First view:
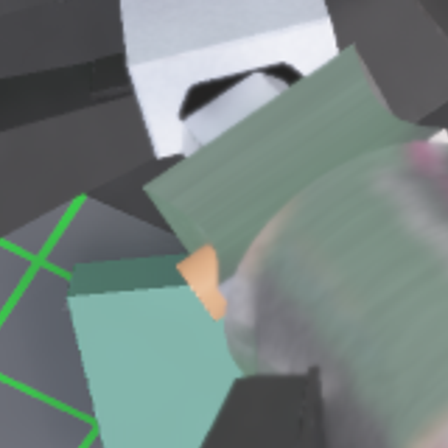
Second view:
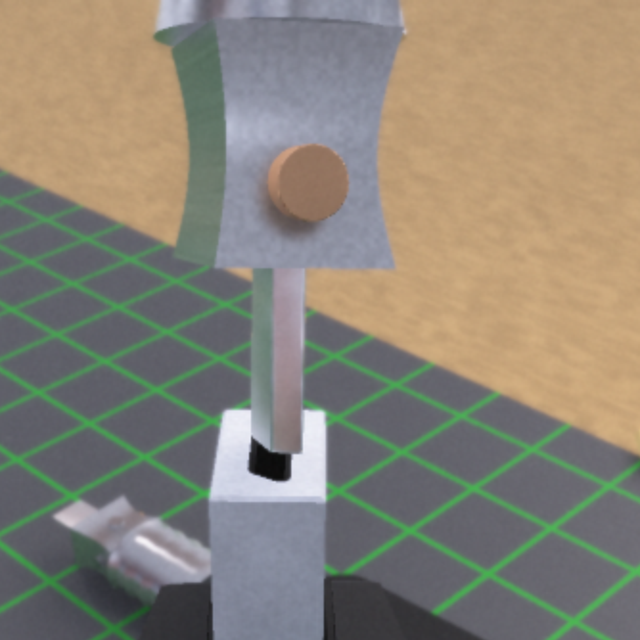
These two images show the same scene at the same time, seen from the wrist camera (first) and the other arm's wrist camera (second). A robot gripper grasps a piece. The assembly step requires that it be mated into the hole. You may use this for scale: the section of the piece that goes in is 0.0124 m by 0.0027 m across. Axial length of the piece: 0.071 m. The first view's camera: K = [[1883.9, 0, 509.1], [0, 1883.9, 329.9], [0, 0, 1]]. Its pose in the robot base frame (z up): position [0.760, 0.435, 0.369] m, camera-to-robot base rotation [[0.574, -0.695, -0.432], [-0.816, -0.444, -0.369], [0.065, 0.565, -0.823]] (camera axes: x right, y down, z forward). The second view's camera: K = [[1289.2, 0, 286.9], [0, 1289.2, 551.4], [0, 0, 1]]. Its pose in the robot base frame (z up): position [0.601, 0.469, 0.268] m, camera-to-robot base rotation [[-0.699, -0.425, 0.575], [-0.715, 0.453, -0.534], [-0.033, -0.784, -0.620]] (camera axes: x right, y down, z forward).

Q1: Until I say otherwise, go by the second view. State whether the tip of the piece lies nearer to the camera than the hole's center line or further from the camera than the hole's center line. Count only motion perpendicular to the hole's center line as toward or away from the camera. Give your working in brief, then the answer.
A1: The second view: tip at (273, 443), hole at (270, 450)
The first view: tip at (225, 106), hole at (242, 90)
Let g be the gap along the axis, d the offset away from the second view's camera, and s the offset to the right in the second view
s ≈ 0.3 mm
In the second view it looks 0.7 mm out along the axis: 0.9 g + 0.43 d = 0.7
In the first view it looks -2.0 mm across the axis (right is positive): 1.0 d + 0.08 s = -2.0
Solving: g = 1.7 mm, d = -2.0 mm
Final answer: nearer
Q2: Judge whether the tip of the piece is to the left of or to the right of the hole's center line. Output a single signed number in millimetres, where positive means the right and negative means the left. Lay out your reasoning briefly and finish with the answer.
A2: Tip at (273, 443), hole at (270, 450)
Gap along the axis ≈ 1.7 mm
Pushed straight in, it lands at (273, 459)
Its miss has a component of 2.9 px to the right
Scale that way ≈ 10.23 px/mm
Offset = 2.9 / 10.23 = 0.3 mm
Final answer: 0.3
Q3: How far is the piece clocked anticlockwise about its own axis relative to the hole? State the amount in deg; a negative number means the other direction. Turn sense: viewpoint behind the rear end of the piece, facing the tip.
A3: 15
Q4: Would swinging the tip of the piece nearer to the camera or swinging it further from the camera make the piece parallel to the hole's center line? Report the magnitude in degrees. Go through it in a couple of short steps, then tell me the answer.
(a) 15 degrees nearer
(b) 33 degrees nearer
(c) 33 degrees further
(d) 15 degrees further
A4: If it were straight, the piece would be seen about 65° from end-on
It's seen about 80° from end-on
Its rear end leans 80 - 65 = 15° further from the camera, so its tip points nearer to the camera
Final answer: d
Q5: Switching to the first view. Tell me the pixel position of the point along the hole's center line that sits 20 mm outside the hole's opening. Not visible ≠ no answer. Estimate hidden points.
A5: (265, 189)
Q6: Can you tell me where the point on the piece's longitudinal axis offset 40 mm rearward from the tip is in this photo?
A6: (389, 291)
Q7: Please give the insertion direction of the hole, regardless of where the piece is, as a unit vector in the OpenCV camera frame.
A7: [-0.22, -0.56, 0.80]
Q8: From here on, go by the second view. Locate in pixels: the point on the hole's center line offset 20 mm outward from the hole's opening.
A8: (269, 250)
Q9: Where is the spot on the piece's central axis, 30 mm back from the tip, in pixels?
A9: (277, 115)
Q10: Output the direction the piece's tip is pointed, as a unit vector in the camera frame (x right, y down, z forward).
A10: [-0.01, 0.97, 0.26]
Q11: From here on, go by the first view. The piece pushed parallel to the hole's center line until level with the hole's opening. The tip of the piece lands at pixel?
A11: (224, 98)
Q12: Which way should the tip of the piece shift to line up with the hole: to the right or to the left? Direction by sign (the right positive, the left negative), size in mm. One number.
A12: 2.0
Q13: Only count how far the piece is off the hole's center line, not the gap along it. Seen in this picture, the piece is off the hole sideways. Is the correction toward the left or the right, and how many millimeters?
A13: Toward the right, 2.0 mm
